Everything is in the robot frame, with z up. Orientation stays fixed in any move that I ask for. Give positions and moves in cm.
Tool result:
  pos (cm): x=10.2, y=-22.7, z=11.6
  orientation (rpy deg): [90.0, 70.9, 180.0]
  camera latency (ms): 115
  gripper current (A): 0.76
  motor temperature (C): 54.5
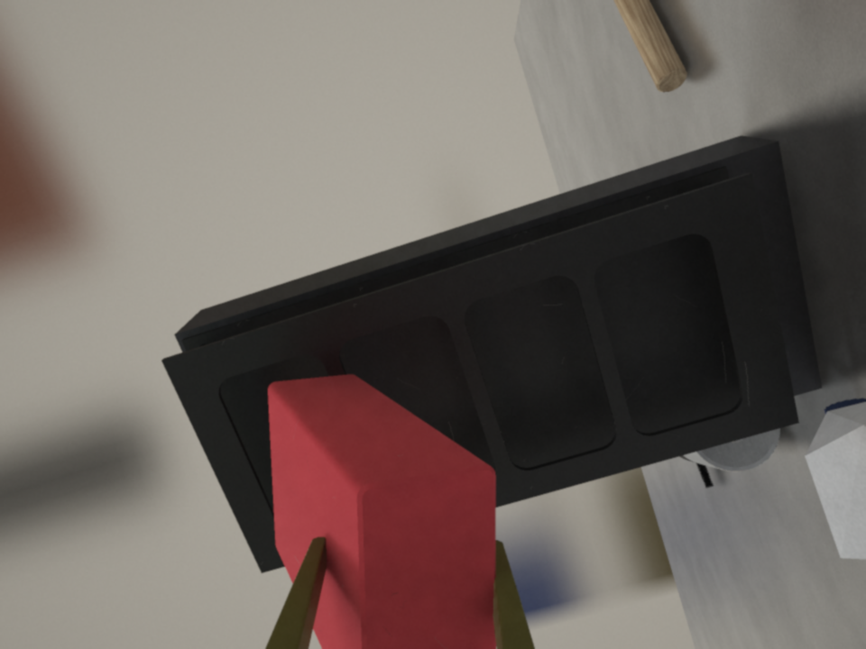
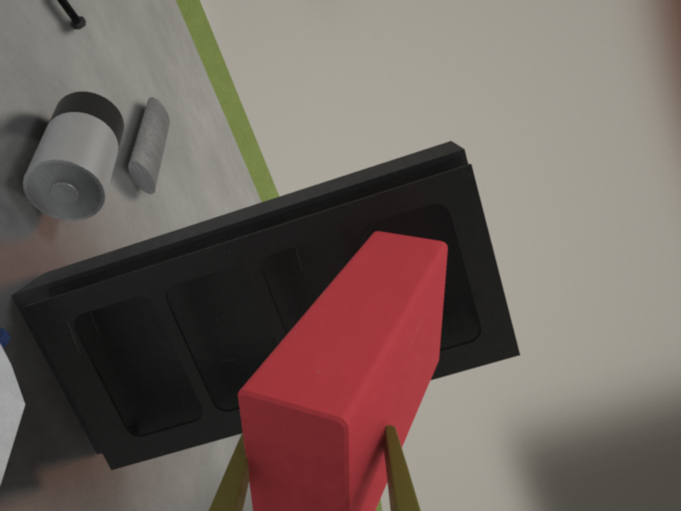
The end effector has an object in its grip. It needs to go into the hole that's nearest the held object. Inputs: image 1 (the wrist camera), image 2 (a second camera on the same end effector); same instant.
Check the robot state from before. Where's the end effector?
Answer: x=10.2, y=-22.7, z=11.6

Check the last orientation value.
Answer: [90.0, 70.9, 180.0]
